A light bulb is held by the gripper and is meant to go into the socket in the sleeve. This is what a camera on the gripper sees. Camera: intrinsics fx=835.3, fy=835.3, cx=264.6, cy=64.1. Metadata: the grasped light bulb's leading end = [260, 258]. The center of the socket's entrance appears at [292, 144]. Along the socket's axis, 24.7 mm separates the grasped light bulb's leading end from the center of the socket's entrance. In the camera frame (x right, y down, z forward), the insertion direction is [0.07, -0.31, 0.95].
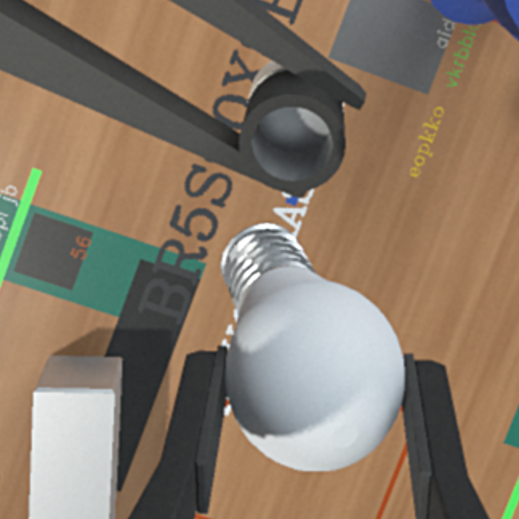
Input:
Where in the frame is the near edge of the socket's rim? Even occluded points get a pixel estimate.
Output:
[296, 107]
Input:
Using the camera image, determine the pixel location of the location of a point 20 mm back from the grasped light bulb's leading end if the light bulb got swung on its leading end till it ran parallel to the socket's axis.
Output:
[247, 345]
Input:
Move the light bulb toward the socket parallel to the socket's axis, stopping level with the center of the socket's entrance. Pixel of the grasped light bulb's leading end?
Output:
[270, 181]
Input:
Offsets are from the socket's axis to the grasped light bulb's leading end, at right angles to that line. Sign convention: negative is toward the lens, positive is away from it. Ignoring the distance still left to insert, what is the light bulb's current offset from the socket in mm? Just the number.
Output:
7.4
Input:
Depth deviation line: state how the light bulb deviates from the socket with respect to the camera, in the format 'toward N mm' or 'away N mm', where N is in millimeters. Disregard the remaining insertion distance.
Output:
away 7.4 mm
